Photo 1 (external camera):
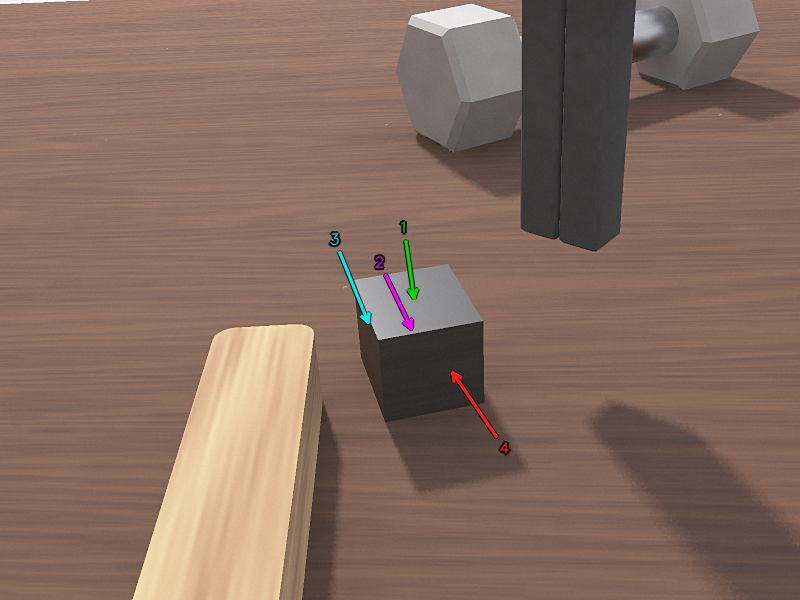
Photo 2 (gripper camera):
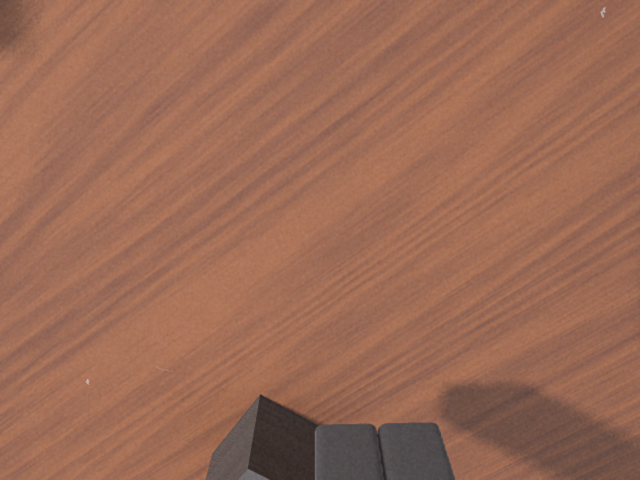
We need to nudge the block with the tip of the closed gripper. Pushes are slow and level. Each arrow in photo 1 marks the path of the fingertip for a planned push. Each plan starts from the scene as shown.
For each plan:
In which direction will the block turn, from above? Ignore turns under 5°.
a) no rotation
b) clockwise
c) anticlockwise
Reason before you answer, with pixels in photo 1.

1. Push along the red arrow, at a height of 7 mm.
Center of mass: (417, 340)
Path: (496, 436) to (452, 372)
Looking along the push, its line passes 6 mm right of the center of mass.
Pushing on the right turns it counterclockwise.
Answer: c

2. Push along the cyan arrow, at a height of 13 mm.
Center of mass: (417, 340)
Path: (339, 252) to (368, 322)
Looking along the push, its line passes 11 mm right of the center of mass.
Pushing on the right turns it counterclockwise.
Answer: c
